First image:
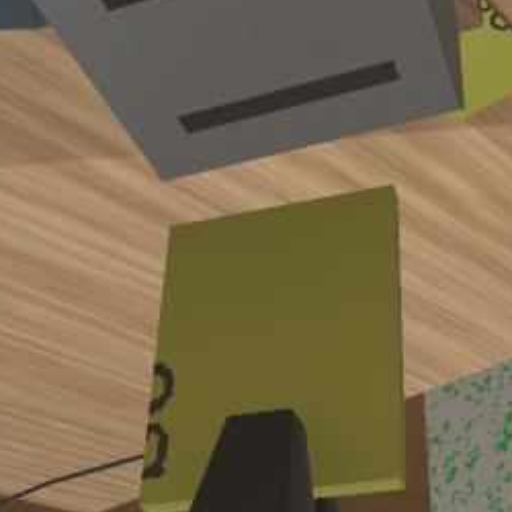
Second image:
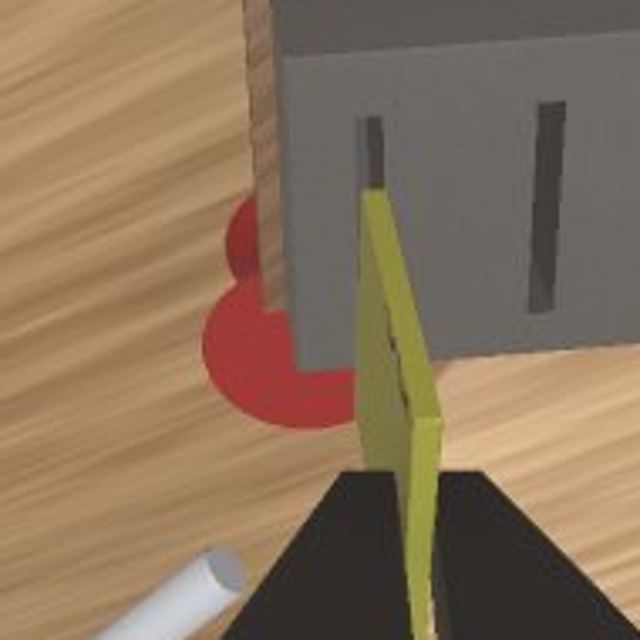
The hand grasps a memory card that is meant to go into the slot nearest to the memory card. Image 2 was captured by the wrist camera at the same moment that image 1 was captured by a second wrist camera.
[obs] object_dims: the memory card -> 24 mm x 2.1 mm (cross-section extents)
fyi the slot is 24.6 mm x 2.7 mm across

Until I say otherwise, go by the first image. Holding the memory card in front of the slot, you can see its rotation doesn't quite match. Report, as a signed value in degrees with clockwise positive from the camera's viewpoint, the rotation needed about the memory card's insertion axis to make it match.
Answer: -2.8 degrees
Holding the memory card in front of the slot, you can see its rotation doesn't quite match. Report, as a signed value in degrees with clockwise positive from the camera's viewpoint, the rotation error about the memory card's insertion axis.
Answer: +2.8 degrees
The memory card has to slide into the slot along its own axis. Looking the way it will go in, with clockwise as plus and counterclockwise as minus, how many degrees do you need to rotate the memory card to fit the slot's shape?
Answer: -2.8°
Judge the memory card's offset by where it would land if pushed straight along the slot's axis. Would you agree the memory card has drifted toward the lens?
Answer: No
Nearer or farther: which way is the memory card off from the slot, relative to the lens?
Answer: Farther
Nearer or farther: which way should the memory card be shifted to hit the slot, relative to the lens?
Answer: Nearer
